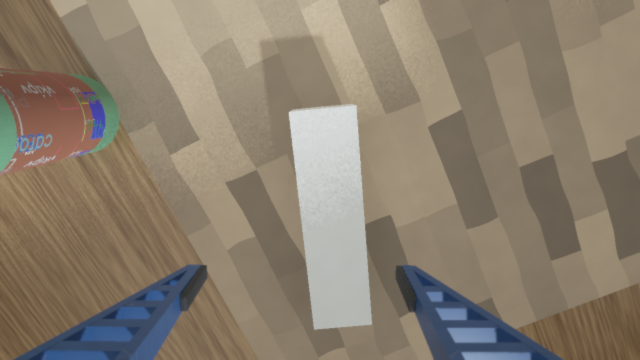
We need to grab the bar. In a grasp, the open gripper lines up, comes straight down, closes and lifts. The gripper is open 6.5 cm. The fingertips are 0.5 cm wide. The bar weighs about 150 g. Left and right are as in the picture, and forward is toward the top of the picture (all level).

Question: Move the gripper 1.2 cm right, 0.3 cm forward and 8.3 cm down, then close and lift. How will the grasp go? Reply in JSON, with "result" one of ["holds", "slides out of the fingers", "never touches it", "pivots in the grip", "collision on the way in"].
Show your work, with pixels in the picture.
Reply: Open fingertips: (273, 195) and (387, 196)
Their height above the table: 3.4 cm
Way in: clear.
Between the pads: nothing. They close 0.2 cm short of it.
Answer: {"result": "never touches it"}

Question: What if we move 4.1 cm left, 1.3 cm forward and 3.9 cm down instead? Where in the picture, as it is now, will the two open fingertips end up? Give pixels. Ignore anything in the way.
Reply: (141, 202) and (287, 203)

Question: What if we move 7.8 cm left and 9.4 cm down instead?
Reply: (127, 195) and (234, 195)

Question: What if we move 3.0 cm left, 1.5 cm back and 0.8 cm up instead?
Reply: (113, 322) and (308, 323)

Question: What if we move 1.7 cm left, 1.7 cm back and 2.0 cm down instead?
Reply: (184, 284) and (341, 284)

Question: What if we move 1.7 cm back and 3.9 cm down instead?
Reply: (236, 263) and (375, 263)

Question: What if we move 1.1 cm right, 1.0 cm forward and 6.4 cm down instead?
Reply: (266, 193) and (392, 194)

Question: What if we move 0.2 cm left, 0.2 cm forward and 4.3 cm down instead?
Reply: (232, 222) and (372, 222)
